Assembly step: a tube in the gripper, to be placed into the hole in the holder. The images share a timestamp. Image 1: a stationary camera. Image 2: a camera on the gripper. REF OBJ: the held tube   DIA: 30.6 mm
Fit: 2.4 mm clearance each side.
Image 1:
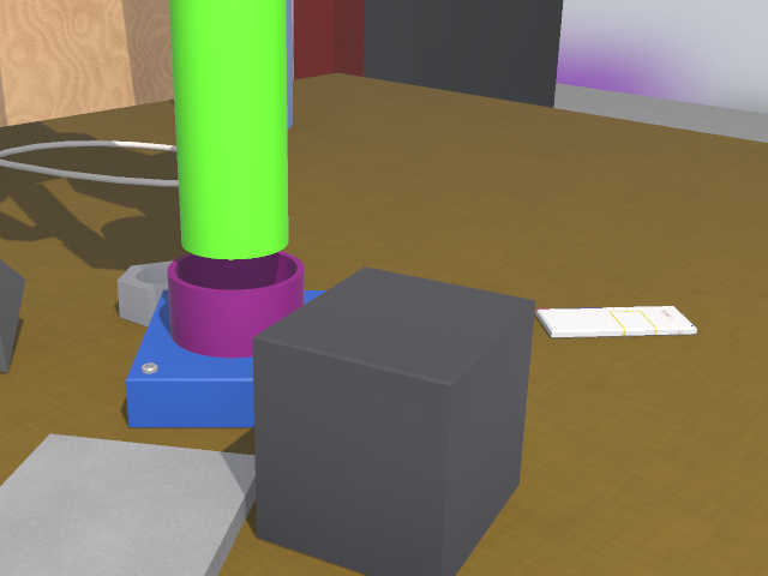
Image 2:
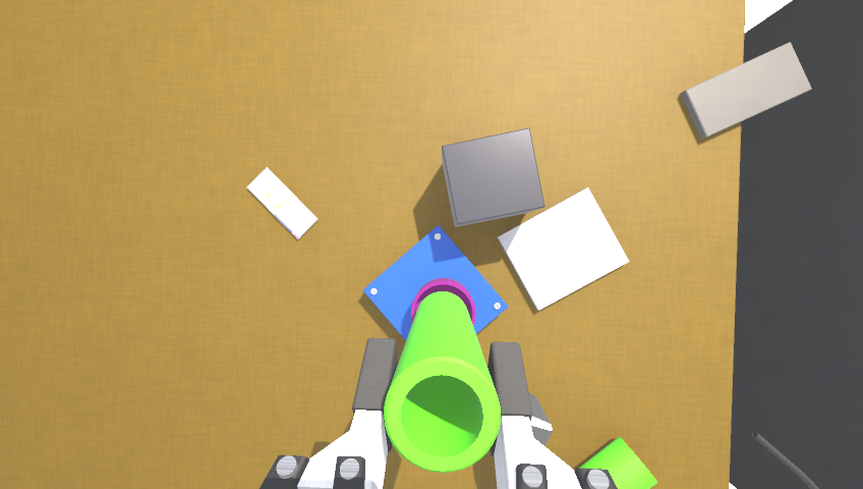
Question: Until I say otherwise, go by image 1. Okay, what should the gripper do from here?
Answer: It's lined up and straight, so push it straight in.
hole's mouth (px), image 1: [236, 267]
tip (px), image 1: [235, 241]
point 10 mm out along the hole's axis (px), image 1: [235, 235]
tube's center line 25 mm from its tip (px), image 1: [232, 157]
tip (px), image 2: [442, 317]
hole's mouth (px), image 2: [443, 313]
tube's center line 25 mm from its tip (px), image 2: [442, 327]
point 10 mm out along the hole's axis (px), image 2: [443, 317]
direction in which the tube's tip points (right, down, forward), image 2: [0.03, -0.01, 1.00]
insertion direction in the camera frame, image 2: [0.03, -0.01, 1.00]
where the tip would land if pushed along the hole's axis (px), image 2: [442, 314]
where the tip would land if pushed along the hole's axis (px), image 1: [236, 267]
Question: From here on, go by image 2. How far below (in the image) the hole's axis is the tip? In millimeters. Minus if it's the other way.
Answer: 0.7
